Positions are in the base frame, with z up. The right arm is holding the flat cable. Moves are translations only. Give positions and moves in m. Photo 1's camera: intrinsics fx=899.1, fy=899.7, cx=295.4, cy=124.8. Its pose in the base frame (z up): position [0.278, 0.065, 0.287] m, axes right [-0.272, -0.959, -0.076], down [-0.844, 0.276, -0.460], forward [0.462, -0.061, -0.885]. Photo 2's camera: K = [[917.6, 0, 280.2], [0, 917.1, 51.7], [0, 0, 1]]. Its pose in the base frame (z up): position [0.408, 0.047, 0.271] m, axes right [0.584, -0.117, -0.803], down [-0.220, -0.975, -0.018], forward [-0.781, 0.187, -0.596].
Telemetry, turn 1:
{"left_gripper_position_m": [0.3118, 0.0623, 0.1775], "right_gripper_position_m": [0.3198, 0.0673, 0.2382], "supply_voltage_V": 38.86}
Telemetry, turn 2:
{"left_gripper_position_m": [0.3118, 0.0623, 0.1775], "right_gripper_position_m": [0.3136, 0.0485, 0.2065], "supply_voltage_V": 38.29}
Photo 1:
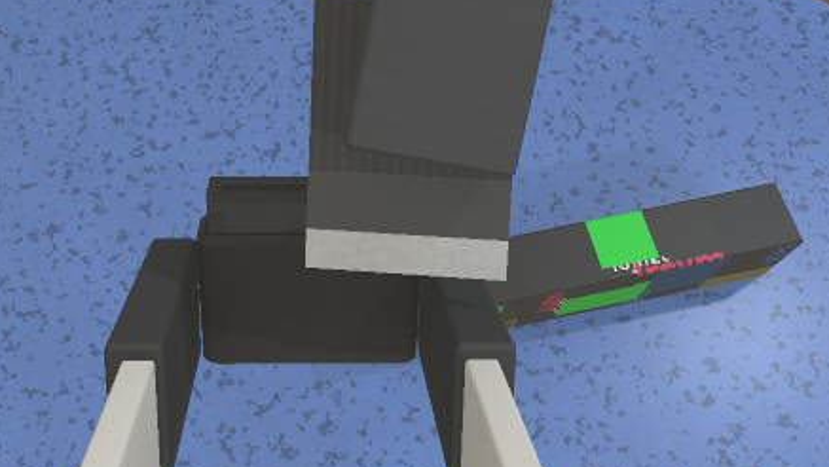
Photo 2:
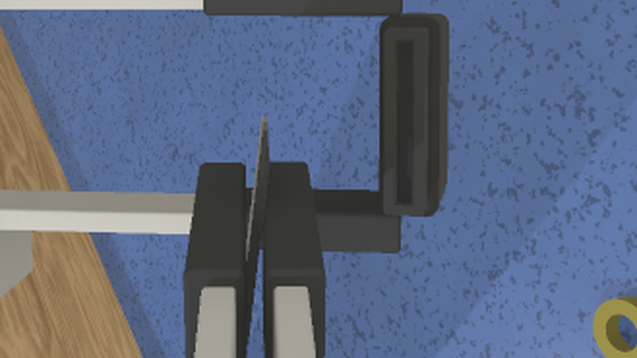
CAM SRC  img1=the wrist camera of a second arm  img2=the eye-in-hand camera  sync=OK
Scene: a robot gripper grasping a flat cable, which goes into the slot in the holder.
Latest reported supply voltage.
38.29 V
